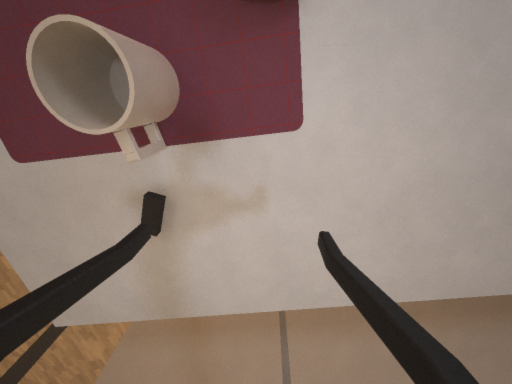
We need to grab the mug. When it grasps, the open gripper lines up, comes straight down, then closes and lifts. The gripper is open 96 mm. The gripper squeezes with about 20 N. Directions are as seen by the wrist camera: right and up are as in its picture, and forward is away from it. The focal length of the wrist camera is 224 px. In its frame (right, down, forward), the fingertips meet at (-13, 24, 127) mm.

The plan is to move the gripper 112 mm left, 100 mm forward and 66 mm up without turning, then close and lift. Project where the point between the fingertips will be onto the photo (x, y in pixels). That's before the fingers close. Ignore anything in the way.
(132, 151)

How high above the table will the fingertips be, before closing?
37 mm

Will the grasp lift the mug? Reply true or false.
true
